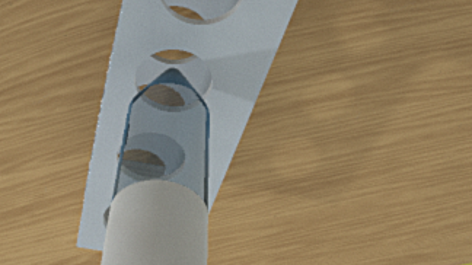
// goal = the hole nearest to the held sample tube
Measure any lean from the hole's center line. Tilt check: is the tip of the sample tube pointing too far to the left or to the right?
right
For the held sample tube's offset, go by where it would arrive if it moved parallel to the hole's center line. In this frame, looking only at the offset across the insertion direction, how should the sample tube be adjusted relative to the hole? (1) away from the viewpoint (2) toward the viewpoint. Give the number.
1
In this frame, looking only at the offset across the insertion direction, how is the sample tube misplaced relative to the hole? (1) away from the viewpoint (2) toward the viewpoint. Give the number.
2
